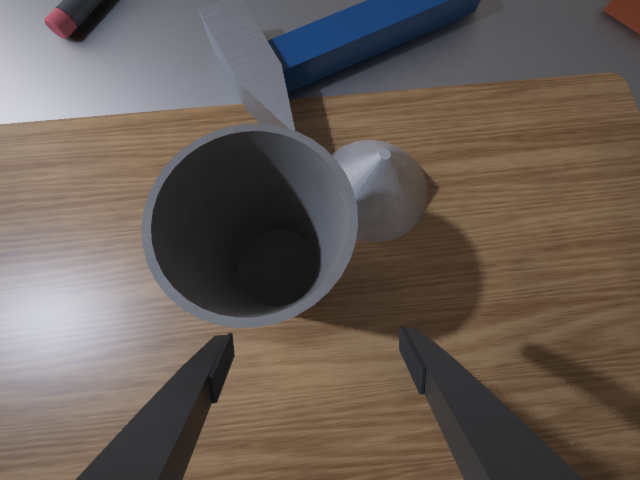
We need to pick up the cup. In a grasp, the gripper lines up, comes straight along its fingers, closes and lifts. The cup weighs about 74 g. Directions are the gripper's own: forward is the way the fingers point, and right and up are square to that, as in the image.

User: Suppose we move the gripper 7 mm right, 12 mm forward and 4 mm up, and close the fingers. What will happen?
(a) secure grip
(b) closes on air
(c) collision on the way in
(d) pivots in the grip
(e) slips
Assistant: c

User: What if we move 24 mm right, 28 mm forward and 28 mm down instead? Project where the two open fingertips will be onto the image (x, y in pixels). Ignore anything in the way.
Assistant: (310, 364) and (436, 359)
